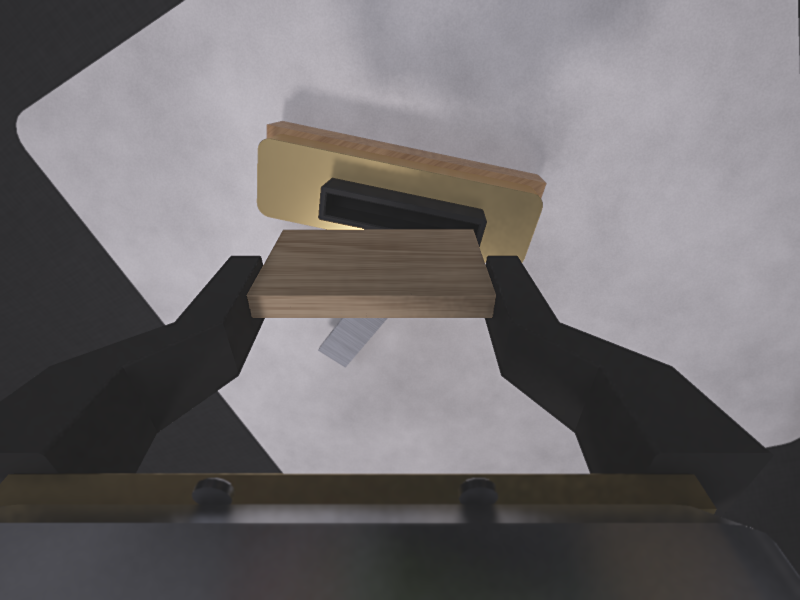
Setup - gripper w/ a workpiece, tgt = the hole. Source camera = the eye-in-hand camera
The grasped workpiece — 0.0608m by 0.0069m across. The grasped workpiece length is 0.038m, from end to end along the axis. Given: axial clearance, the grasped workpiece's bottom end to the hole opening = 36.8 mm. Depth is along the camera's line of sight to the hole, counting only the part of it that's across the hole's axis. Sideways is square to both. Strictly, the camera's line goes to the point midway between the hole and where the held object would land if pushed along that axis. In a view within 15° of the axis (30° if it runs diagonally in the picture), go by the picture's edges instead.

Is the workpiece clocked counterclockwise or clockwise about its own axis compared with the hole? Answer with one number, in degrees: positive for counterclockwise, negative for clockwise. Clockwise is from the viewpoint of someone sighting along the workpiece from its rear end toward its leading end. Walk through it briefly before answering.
Across its leading end, its midline runs from (284, 239) to (472, 239)
Matched to the hole, that would run from (283, 223) to (469, 253)
So it's rolled about 10° counterclockwise
Answer: 10
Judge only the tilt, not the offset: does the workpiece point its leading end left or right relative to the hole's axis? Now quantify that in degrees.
Left, 7°
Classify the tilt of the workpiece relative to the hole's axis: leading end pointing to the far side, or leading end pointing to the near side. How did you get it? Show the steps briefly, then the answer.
If it were straight, the workpiece would be seen about 21° from end-on
It's seen about 26° from end-on
Its rear end leans 26 - 21 = 5° to the far side, so its leading end points to the near side
Answer: Near side
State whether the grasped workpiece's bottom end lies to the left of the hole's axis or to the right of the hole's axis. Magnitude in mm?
Left, 5.2 mm
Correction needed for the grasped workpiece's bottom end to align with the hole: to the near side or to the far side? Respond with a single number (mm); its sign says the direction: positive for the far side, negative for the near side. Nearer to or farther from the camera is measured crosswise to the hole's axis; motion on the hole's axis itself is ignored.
3.1
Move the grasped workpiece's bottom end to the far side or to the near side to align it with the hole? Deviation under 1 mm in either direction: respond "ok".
Far side
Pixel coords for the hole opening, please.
(400, 220)
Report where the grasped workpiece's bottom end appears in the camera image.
(378, 239)
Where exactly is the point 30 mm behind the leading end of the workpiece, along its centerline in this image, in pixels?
(373, 289)
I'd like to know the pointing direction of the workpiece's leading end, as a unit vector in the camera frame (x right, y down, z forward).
[0.00, -0.57, 0.82]
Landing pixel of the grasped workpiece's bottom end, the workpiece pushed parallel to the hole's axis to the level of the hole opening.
(391, 208)
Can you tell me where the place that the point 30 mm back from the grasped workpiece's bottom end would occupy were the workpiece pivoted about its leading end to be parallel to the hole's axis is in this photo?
(362, 277)
